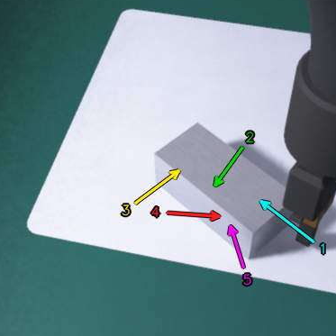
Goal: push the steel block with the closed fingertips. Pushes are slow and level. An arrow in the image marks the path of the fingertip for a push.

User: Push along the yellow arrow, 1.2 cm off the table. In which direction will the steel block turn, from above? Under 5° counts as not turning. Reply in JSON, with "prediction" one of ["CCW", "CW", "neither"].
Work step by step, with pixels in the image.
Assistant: The push goes from [135, 202] to [178, 171].
In the image, it goes mostly right.
The center of mass is at [222, 188]. Projected to the push's height, it's at [221, 195].
The push's line passes above the center of mass.
Pushing right, above the center of mass, turns it clockwise.
Answer: {"prediction": "CW"}
